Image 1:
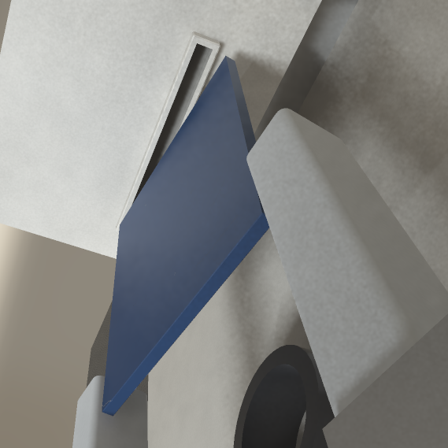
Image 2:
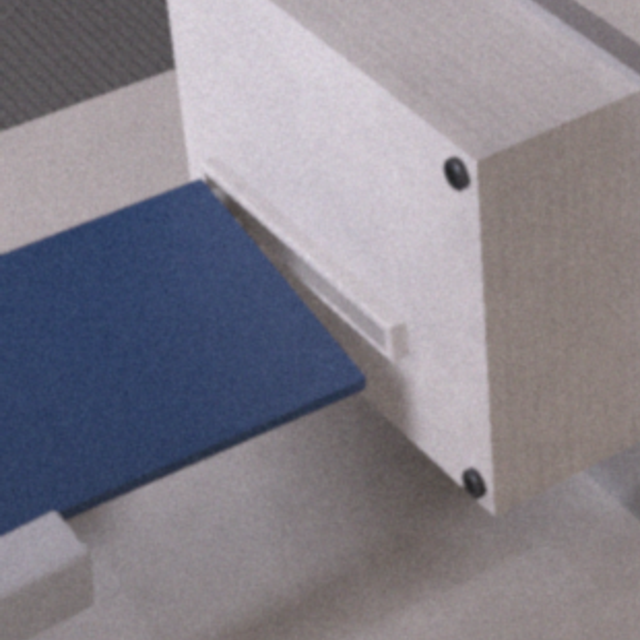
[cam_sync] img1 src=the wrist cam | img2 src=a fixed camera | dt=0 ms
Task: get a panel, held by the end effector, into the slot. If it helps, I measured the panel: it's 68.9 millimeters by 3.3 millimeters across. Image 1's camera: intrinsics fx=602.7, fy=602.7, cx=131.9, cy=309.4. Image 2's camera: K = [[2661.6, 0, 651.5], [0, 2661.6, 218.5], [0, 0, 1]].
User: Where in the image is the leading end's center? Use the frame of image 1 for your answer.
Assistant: x=171, y=150
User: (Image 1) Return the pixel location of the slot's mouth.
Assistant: x=162, y=149
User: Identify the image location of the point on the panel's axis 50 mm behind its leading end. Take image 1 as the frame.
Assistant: x=173, y=235
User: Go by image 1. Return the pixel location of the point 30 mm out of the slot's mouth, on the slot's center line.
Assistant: x=164, y=191
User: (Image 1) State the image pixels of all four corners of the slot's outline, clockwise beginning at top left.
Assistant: x=196, y=43, x=212, y=49, x=134, y=234, x=121, y=230
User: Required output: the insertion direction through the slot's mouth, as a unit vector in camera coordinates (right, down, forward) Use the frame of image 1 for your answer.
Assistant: [0.02, -0.63, 0.78]
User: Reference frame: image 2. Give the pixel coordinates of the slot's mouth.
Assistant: x=292, y=258
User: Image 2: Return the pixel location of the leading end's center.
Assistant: x=281, y=279
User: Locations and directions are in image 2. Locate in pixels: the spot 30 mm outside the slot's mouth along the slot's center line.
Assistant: x=166, y=313
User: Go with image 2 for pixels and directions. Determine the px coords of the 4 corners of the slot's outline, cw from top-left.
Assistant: x=204, y=172, x=384, y=331, x=386, y=351, x=206, y=191
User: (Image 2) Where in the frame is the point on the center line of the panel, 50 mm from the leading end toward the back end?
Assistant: x=62, y=369
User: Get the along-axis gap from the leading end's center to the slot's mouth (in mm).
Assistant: 4.1 mm
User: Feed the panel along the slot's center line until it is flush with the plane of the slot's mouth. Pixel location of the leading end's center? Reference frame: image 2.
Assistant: x=298, y=272
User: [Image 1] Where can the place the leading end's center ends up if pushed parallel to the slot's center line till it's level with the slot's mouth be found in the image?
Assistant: x=171, y=145
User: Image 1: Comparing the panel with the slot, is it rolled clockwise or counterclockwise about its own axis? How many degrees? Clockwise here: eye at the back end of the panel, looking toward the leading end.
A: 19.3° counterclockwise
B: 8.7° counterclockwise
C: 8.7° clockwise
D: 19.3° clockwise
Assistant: C
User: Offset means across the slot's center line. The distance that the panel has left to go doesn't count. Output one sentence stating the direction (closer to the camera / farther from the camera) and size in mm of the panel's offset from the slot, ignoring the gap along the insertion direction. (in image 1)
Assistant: The panel is 1.0 mm closer to the camera.
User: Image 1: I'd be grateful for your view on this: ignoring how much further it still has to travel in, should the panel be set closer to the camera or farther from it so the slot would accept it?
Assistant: farther
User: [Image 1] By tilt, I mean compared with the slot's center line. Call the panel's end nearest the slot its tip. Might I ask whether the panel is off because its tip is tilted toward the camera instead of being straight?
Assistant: Yes
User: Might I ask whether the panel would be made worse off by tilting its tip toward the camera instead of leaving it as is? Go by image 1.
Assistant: Yes
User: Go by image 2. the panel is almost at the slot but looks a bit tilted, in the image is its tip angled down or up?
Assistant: its tip is angled down.
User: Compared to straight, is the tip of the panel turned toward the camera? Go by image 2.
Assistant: Yes
